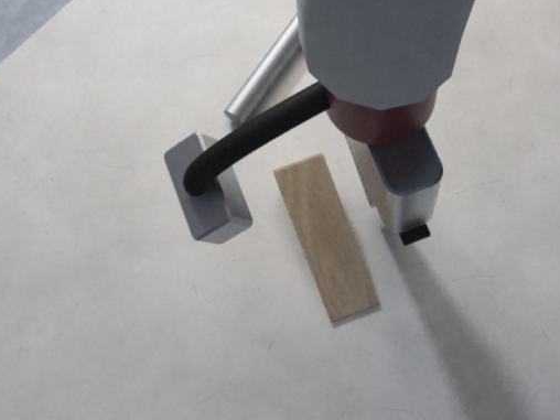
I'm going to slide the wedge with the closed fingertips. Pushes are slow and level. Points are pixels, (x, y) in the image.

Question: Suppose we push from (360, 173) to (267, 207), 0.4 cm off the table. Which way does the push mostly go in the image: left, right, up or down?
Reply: left

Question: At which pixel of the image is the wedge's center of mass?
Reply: (319, 221)

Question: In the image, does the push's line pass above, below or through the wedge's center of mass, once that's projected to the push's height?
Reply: Above it

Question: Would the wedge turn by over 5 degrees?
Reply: Yes
